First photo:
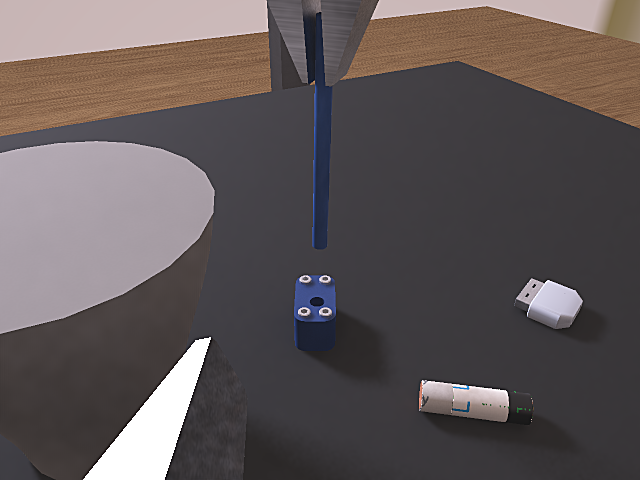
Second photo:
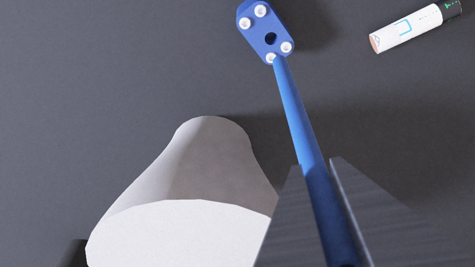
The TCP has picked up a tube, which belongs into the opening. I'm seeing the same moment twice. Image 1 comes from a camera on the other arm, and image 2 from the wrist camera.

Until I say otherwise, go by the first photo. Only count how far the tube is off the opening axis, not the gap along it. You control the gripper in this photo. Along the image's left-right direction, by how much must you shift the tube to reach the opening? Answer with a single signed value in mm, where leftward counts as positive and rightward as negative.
+1.4 mm
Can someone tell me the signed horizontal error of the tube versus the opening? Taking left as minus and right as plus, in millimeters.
+1.4 mm
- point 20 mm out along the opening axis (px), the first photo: (317, 272)
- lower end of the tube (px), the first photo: (319, 245)
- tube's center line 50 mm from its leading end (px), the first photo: (322, 154)
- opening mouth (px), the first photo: (317, 301)
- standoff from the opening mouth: 37.1 mm
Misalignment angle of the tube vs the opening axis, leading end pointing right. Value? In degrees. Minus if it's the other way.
-1
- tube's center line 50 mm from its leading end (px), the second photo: (296, 116)
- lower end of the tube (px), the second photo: (279, 62)
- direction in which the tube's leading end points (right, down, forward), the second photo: [-0.02, -0.60, 0.80]
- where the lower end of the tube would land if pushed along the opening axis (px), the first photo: (319, 301)
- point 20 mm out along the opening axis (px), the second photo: (274, 51)
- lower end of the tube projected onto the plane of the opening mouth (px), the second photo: (272, 37)
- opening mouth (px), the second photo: (271, 38)
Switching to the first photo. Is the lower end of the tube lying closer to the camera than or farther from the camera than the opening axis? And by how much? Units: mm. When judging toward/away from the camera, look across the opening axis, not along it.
farther, 0.2 mm
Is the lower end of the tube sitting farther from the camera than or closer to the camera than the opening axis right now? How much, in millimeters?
farther, 0.2 mm
